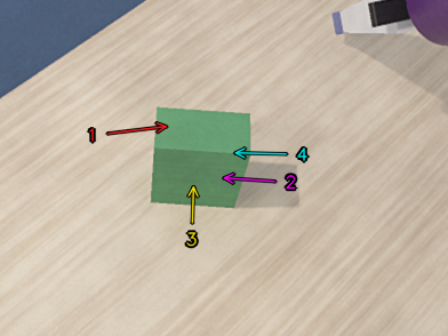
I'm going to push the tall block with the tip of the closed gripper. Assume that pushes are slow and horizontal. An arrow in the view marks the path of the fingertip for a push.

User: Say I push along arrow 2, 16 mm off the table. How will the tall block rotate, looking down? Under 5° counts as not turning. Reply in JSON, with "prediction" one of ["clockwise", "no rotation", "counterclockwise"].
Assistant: {"prediction": "no rotation"}
